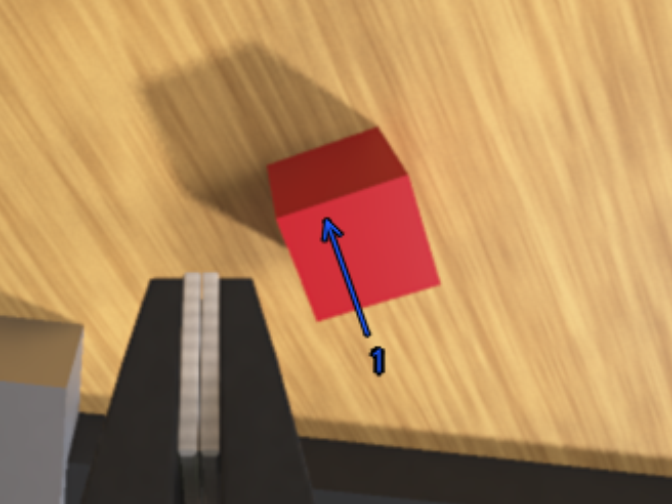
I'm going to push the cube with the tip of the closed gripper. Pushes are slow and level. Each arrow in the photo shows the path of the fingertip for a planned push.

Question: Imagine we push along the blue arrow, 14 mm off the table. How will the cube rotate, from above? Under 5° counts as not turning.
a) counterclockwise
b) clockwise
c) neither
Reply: b
